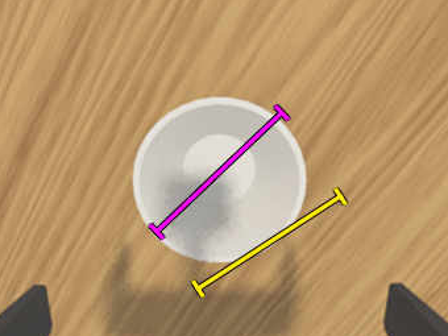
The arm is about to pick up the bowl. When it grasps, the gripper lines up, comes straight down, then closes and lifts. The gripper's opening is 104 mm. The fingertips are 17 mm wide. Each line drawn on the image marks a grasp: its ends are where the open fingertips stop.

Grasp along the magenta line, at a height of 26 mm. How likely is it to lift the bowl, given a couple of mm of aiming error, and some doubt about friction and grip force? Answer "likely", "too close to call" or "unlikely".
likely
